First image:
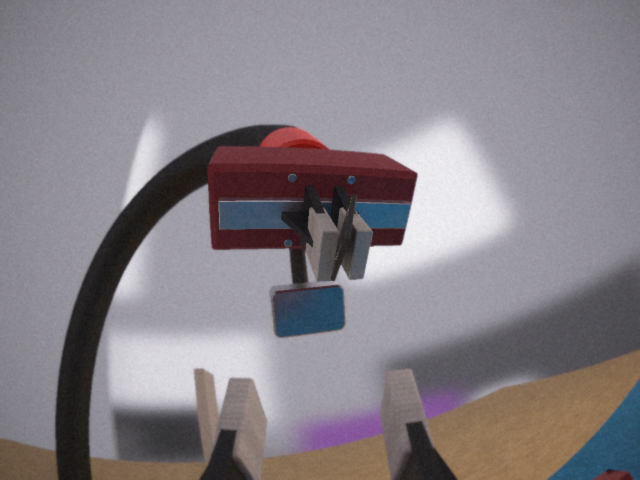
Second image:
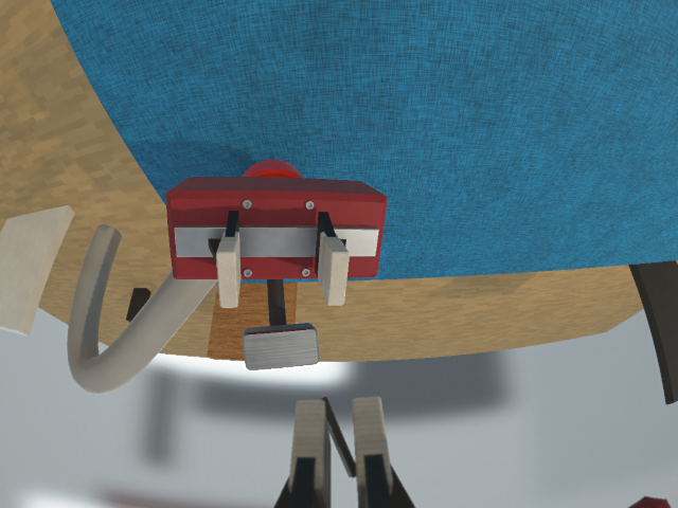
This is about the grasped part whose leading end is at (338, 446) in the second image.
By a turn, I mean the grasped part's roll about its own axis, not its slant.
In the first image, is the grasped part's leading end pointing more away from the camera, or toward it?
Toward
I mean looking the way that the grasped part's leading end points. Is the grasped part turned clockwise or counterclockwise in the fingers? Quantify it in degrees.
20° counterclockwise
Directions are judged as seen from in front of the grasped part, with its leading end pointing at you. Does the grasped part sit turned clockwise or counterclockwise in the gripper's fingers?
Clockwise
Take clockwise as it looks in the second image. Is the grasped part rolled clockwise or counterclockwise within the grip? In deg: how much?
20° counterclockwise
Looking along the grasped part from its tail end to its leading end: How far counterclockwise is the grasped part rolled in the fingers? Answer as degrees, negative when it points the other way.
20
